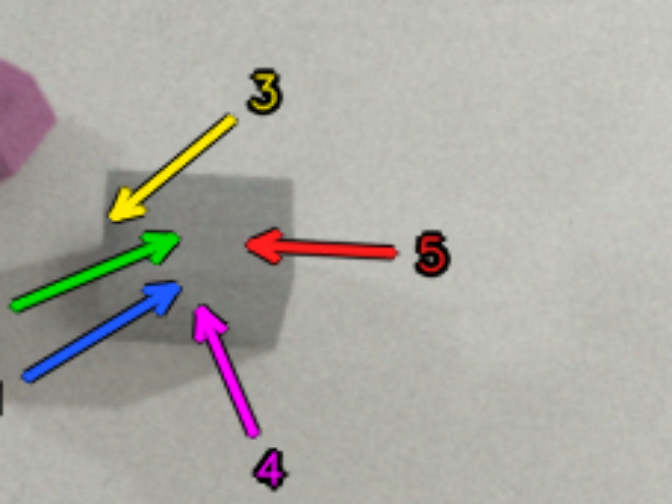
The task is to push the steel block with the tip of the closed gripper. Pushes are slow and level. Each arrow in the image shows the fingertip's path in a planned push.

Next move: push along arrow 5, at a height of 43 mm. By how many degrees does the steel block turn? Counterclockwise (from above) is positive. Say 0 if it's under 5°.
0
